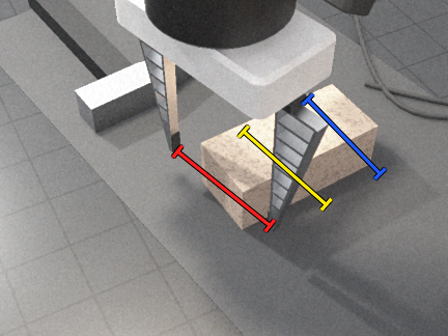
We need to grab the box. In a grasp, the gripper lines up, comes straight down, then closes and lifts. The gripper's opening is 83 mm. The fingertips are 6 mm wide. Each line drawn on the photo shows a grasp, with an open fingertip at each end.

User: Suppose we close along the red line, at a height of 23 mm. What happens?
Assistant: It slips out as the fingers close.
